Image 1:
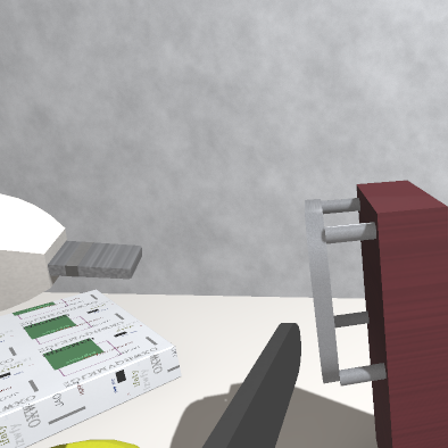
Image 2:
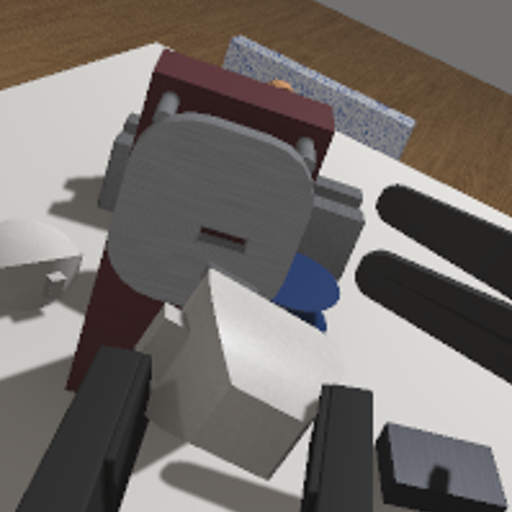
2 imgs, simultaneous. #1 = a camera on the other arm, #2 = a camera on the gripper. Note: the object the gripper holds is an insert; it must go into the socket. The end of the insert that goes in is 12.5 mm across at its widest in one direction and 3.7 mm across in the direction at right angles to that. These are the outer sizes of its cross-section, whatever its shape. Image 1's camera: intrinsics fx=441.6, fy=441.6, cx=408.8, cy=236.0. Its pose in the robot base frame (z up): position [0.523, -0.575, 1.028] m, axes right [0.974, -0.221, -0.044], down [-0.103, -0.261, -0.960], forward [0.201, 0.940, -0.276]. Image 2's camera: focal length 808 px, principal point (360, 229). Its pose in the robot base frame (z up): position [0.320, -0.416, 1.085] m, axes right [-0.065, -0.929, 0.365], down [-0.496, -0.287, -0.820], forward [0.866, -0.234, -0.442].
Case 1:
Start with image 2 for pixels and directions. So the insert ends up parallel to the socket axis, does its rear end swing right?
No

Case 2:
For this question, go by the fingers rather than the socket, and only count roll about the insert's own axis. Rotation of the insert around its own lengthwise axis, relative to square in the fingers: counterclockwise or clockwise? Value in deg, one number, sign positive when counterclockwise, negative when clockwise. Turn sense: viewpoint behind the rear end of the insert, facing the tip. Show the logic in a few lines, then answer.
Across its tip, its midline runs from (205, 267) to (251, 294)
Square in the fingers, that would run from (201, 278) to (256, 283)
So it's rolled about 26° clockwise
Answer: -26

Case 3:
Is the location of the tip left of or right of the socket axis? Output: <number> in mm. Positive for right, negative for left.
3.0

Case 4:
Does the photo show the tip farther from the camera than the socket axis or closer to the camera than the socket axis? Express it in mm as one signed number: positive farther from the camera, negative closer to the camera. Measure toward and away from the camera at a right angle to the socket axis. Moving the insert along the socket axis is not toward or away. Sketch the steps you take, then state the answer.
Image 2: tip at (229, 281), socket at (222, 241)
Image 1: tip at (136, 261), socket at (315, 304)
Let g be the gap along the axis, d the offset away from image 2's camera, and s the offset to the right in image 2
s ≈ 3.0 mm
In image 2 it looks 8.3 mm out along the axis: 0.52 g + 0.86 d - 0.01 s = 8.3
In image 1 it looks 51.1 mm out along the axis: 1.0 g - 0.01 d + 0.02 s = 51.1
Solving: g = 50.8 mm, d = -21.0 mm
Answer: -21.0

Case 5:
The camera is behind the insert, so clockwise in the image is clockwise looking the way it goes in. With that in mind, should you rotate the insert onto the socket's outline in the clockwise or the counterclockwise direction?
Rotate it in the counterclockwise direction.

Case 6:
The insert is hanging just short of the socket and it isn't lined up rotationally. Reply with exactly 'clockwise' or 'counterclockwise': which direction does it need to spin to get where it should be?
counterclockwise

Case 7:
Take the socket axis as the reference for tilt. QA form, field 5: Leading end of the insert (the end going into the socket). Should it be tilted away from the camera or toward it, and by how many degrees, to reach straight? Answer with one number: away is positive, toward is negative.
-11°

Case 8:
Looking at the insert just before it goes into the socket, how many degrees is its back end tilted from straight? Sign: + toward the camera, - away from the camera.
+11°
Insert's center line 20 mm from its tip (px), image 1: (57, 257)
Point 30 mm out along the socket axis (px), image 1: (221, 316)
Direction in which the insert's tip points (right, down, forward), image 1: [0.95, 0.08, 0.32]
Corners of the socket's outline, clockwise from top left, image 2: (201, 227), (247, 241), (242, 254), (197, 241)
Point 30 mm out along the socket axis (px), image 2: (212, 302)
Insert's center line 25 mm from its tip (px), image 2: (235, 332)
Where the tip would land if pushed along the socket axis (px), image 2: (243, 177)
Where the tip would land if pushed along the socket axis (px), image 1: (308, 244)

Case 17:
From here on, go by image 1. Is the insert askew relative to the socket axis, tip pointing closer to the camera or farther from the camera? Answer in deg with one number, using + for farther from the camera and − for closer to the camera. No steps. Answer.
8

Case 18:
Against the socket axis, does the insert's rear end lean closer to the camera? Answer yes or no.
Yes
